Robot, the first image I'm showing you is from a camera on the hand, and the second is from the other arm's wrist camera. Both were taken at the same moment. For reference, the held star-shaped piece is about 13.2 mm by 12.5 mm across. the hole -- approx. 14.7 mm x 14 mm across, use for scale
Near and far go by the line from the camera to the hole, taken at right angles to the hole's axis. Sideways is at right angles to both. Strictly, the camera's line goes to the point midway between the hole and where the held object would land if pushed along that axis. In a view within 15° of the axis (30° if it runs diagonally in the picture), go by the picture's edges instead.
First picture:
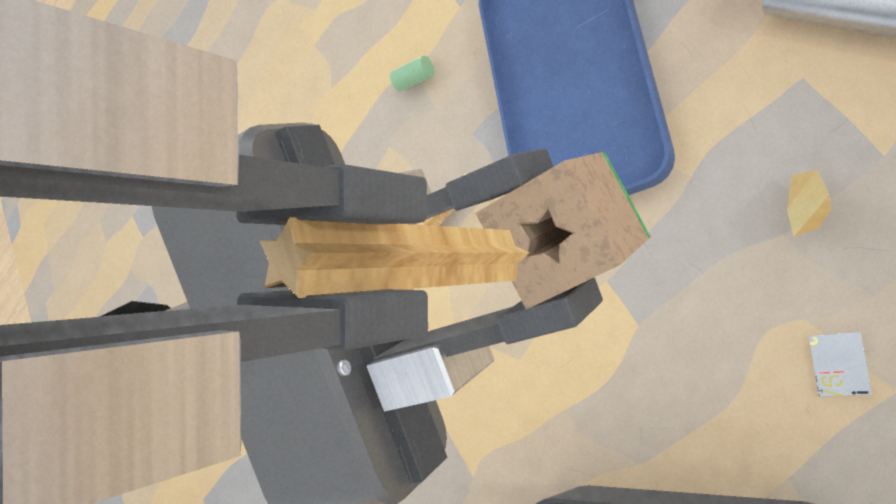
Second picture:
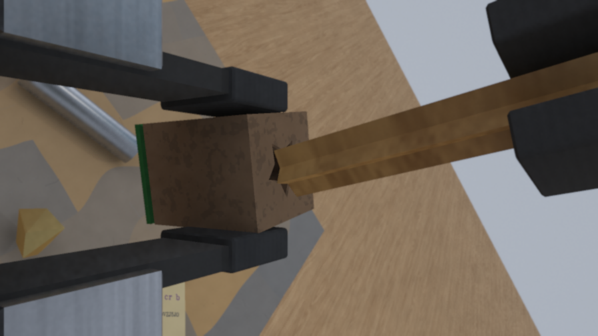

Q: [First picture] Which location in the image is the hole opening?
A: (544, 237)
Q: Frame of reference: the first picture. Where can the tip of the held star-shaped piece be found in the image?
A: (506, 256)
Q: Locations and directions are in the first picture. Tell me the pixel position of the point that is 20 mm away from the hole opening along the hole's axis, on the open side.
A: (517, 252)
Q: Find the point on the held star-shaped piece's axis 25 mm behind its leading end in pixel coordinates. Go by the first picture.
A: (454, 257)
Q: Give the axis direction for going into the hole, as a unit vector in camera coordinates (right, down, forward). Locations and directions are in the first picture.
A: [0.45, -0.19, 0.87]
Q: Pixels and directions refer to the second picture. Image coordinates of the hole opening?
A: (284, 167)
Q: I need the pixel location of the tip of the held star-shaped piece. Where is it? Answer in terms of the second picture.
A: (288, 170)
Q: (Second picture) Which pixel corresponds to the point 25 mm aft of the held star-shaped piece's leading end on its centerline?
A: (379, 146)
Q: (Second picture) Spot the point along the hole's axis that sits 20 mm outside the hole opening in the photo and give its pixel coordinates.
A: (350, 166)
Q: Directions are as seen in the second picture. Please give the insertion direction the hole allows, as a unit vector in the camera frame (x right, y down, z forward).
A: [-0.85, 0.01, 0.52]
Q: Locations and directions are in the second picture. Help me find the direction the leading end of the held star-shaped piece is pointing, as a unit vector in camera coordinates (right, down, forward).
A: [-0.81, 0.21, 0.54]
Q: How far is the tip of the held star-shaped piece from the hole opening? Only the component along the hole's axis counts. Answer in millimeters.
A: 7 mm
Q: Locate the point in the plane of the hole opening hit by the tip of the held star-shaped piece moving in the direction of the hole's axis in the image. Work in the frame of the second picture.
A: (265, 170)
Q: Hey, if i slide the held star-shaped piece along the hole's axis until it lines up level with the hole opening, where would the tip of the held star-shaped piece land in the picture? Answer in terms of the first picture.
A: (516, 251)
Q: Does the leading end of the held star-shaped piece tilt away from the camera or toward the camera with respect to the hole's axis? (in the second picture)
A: Away
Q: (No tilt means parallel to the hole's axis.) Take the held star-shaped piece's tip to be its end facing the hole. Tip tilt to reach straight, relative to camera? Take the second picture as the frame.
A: 2° toward the camera.
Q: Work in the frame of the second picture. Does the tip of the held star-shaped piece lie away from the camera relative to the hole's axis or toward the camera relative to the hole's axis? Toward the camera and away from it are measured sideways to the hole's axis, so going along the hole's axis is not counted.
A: Toward
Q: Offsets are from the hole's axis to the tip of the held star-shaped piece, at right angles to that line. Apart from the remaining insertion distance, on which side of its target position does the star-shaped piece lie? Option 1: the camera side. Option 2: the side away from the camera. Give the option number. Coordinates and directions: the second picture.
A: 1
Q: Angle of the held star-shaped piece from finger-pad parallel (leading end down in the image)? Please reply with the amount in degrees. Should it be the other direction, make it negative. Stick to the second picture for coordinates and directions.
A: 0
